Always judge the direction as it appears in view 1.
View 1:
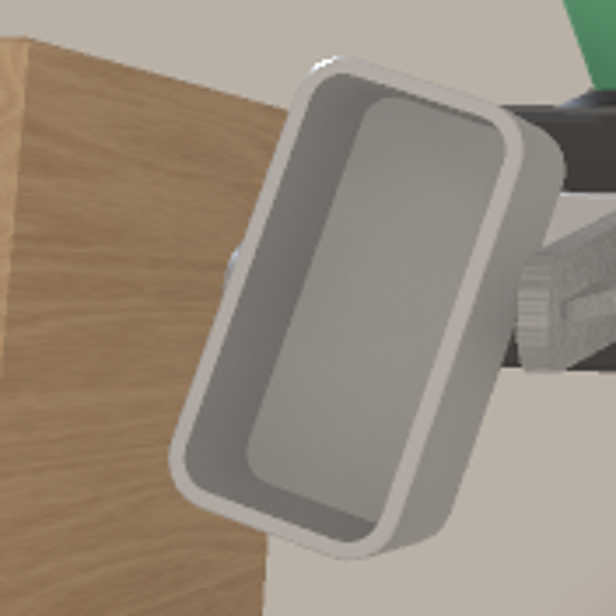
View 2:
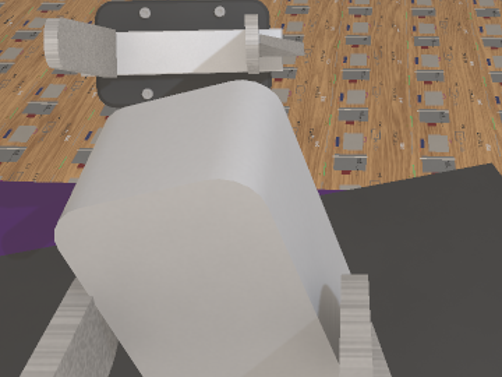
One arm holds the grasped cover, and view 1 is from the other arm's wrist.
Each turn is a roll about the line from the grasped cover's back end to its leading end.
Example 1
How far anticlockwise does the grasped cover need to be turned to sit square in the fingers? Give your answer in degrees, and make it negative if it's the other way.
+16
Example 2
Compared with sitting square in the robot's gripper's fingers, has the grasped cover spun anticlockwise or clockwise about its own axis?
clockwise
